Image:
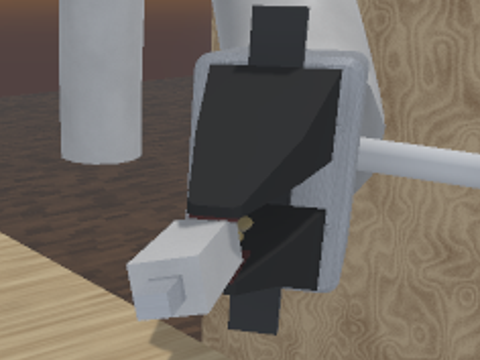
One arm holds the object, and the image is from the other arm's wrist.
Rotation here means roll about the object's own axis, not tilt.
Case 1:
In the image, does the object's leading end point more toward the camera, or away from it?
Toward

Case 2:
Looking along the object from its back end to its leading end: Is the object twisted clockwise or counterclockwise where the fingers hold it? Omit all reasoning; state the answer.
Clockwise
